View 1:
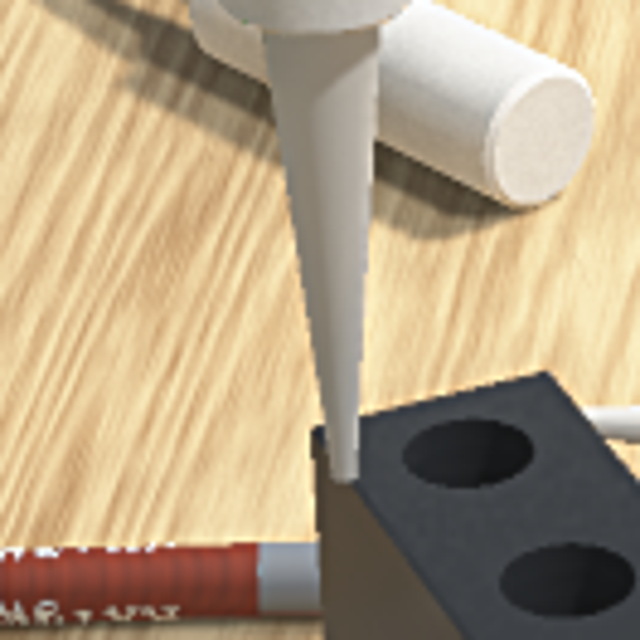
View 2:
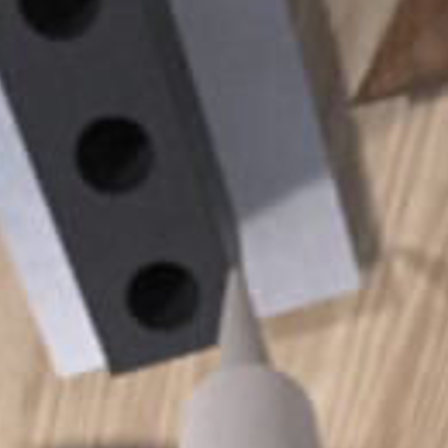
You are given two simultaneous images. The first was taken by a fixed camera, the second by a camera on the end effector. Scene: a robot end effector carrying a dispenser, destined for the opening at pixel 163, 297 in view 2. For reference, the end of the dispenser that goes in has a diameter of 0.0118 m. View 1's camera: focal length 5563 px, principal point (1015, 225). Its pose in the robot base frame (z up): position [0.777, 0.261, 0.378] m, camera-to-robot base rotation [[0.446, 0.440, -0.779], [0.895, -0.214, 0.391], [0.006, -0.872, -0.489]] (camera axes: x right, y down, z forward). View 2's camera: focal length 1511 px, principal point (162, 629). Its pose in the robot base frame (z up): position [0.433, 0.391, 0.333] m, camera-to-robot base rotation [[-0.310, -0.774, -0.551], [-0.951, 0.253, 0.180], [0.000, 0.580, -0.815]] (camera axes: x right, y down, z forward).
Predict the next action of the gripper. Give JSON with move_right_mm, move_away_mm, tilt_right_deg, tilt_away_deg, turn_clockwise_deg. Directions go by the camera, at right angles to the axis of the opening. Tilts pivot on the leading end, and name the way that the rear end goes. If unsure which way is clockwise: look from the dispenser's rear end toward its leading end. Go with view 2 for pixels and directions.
{"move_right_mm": -12.6, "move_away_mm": 3.7, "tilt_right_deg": 1, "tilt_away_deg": -1, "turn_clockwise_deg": 0}
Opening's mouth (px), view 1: (468, 453)
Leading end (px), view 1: (344, 475)
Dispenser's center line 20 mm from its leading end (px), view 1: (334, 295)
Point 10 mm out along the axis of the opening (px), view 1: (464, 365)
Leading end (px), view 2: (236, 275)
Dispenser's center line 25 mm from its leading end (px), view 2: (241, 340)
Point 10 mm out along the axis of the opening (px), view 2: (163, 321)
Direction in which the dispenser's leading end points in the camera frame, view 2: [0.01, -0.59, 0.81]
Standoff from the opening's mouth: 1.2 mm
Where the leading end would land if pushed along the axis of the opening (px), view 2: (236, 272)
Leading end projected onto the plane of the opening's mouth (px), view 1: (344, 486)
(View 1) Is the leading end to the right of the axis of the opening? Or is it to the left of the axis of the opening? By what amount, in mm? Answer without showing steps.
12.3 mm left
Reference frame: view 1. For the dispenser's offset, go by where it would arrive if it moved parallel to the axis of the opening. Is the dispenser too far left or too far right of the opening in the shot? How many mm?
Left, 12.3 mm
